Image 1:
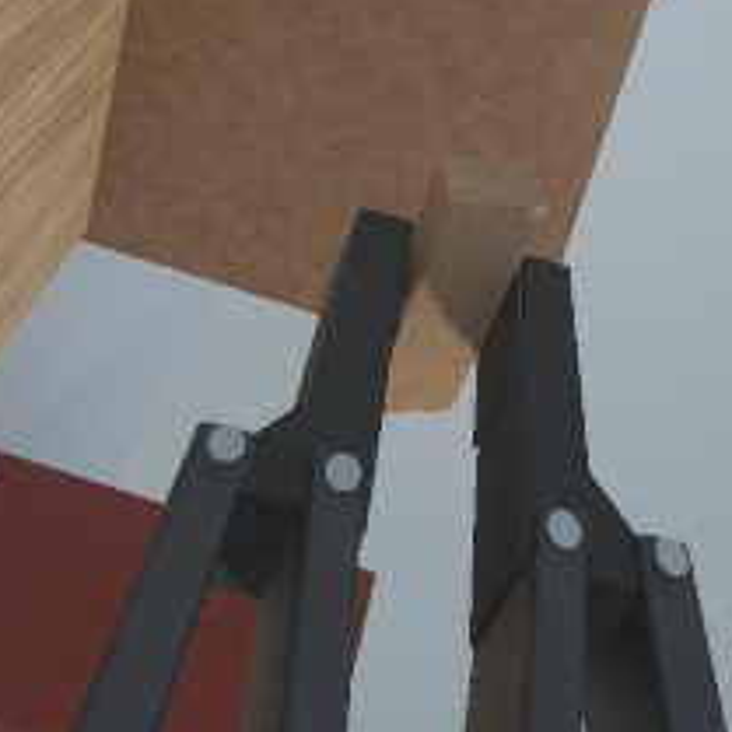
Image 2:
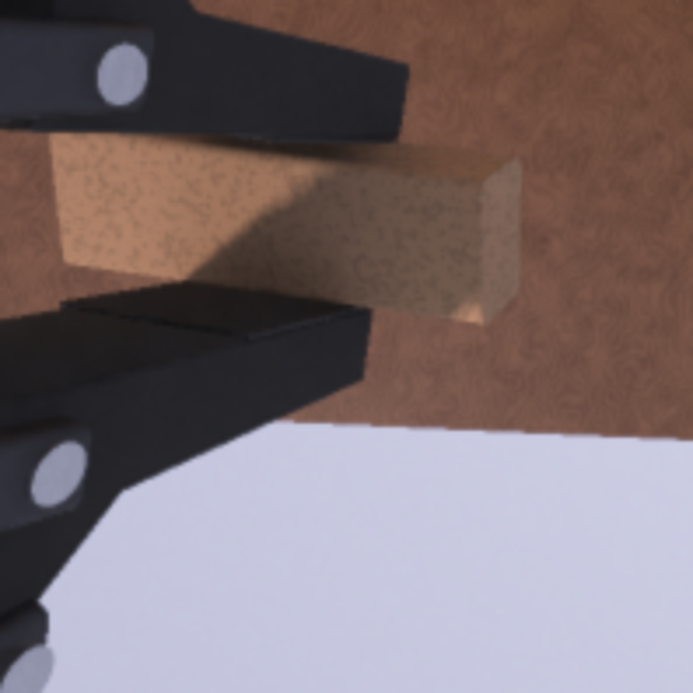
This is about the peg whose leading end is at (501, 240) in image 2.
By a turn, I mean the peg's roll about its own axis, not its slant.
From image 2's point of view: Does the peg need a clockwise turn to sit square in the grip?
Yes
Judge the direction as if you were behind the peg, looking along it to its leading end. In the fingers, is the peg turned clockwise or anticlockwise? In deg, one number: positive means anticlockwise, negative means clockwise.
-17
